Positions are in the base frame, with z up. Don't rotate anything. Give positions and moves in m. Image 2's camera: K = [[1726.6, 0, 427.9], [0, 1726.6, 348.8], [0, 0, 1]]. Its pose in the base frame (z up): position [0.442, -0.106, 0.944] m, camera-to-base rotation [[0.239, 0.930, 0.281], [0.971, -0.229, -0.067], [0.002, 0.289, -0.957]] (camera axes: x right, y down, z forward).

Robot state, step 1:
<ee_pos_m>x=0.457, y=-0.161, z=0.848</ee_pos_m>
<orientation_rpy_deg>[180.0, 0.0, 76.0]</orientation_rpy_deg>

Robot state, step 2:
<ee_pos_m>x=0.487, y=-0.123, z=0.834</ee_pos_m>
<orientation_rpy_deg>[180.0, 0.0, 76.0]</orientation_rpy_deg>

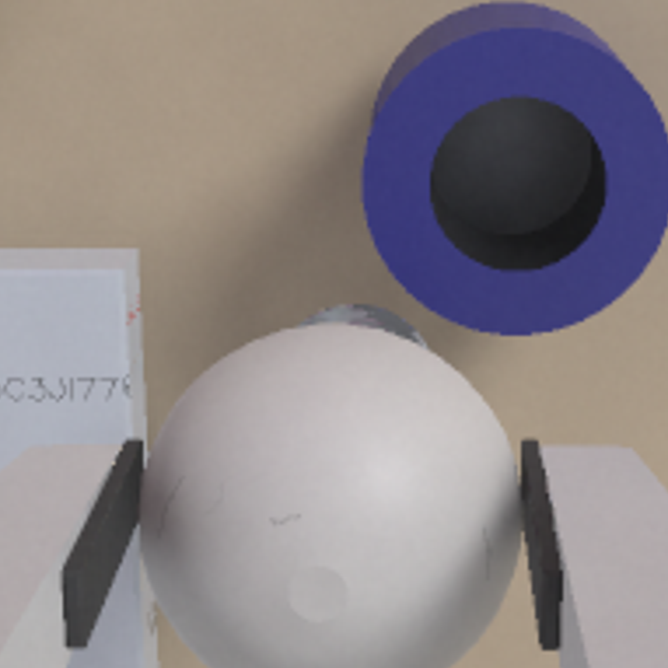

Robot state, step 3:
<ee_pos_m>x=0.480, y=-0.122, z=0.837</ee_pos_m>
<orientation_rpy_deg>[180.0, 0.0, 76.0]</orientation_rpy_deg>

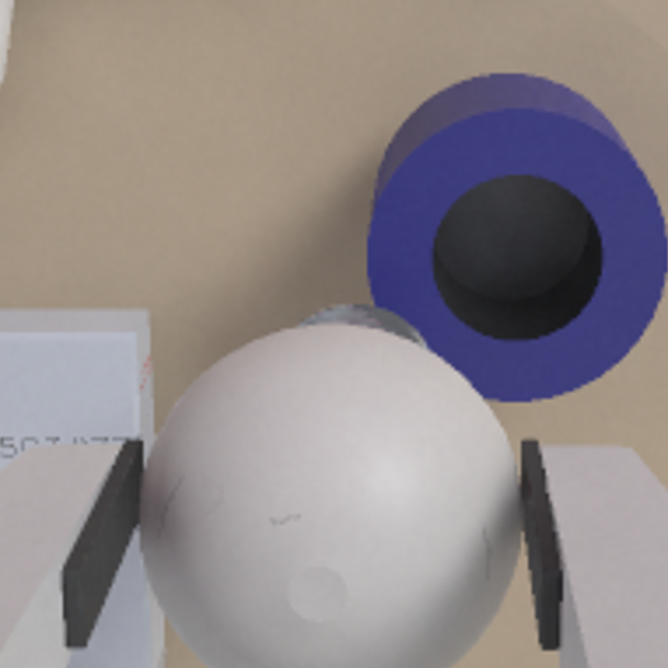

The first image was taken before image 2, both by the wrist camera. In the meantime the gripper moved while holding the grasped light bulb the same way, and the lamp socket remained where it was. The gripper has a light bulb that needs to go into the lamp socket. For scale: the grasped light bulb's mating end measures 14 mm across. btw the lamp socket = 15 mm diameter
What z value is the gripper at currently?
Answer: 0.837
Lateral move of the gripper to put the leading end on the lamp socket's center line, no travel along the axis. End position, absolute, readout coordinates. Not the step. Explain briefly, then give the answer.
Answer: Now at x=0.480, y=-0.122, z=0.837
Move by x=-0.004, y=0.015, z=0.000
x: 0.480 - 0.004 = 0.476
y: -0.122 + 0.015 = -0.107
z: 0.837 + 0.000 = 0.837
=> x=0.476, y=-0.107, z=0.837
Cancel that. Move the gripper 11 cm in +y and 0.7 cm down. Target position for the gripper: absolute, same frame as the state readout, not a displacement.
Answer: x=0.480, y=-0.012, z=0.830
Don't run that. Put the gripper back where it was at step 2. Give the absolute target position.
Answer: x=0.487, y=-0.123, z=0.834
